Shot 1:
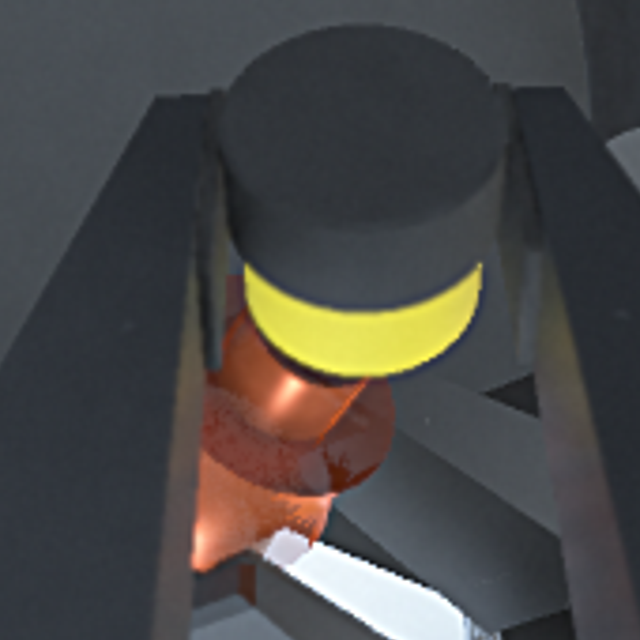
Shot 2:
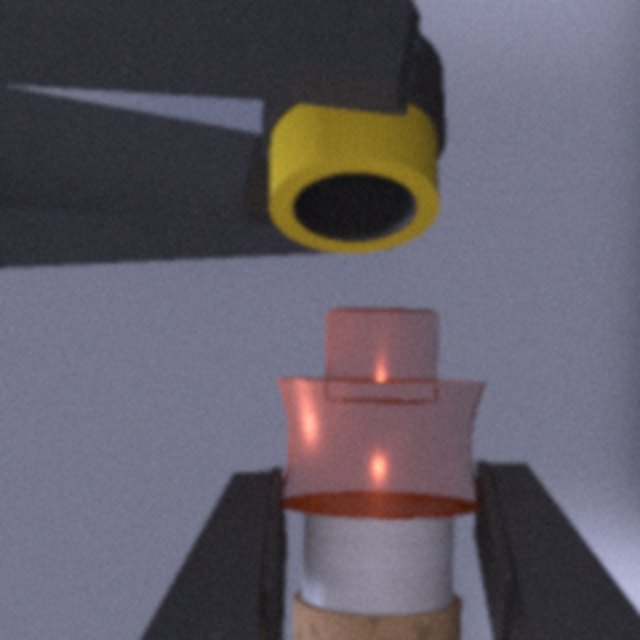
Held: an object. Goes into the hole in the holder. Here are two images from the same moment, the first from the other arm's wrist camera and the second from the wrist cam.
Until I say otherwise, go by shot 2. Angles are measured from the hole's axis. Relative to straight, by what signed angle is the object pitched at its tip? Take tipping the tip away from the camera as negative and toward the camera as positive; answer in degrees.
+26°
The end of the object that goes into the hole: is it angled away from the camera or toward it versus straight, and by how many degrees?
Toward the camera, 26°
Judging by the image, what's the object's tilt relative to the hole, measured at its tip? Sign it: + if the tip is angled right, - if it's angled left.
2°
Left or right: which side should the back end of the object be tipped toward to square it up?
Right
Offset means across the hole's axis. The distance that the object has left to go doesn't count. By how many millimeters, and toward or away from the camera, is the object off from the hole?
5.1 mm away from the camera.
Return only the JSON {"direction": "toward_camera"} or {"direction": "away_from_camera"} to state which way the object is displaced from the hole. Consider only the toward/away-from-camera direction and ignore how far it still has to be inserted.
{"direction": "away_from_camera"}
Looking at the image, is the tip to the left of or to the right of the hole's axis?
Right
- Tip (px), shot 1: [315, 329]
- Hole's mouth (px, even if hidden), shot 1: [362, 277]
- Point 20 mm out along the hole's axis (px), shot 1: [361, 389]
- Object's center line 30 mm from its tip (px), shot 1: [213, 470]
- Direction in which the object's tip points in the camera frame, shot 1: [0.42, -0.71, -0.57]
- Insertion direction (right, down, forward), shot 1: [-0.01, -0.75, -0.66]
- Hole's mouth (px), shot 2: [354, 209]
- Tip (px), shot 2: [382, 310]
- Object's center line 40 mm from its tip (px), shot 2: [377, 586]
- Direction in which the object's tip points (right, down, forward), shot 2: [0.02, -1.00, -0.06]
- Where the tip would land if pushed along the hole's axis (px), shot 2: [380, 227]
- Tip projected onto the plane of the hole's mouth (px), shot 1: [313, 249]
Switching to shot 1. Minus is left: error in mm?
-5.1 mm
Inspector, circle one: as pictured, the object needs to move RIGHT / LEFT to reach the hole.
Right
